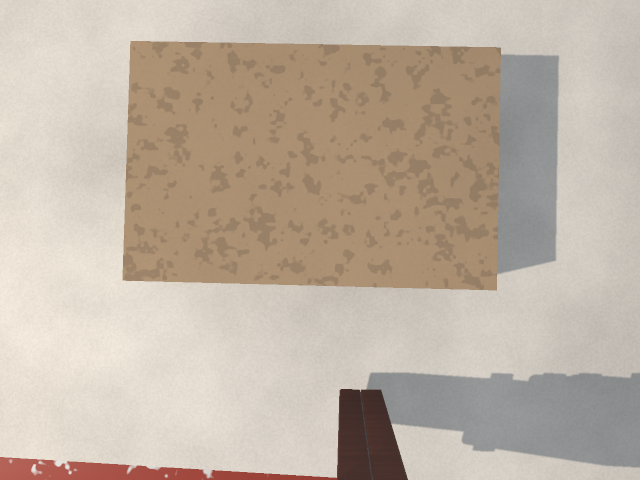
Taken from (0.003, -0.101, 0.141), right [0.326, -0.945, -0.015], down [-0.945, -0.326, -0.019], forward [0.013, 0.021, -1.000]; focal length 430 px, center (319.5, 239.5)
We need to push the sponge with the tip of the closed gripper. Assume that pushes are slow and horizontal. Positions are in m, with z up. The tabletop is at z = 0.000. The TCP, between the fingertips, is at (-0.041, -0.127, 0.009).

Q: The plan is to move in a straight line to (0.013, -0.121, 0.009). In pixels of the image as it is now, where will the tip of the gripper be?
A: (399, 236)

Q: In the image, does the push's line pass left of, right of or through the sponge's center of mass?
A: Right of it

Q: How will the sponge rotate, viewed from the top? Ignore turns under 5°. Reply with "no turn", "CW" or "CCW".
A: CCW

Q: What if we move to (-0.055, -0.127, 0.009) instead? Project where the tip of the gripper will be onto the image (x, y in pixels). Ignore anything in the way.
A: (345, 454)
